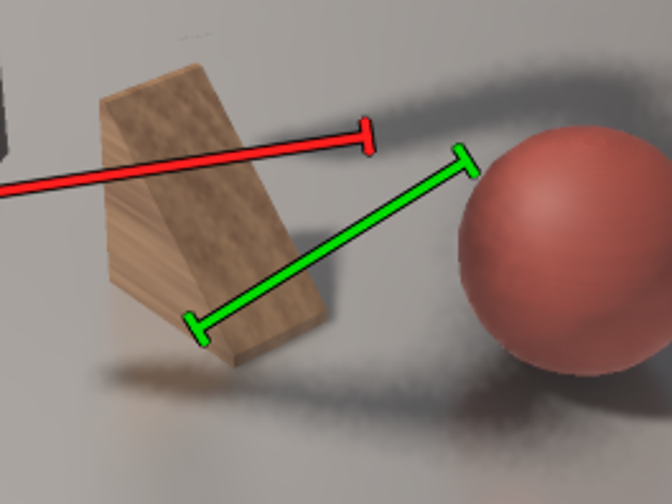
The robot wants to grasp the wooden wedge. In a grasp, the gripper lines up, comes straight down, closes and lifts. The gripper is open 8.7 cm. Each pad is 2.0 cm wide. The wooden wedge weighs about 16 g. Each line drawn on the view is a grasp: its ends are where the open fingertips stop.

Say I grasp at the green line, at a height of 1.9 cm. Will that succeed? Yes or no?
No
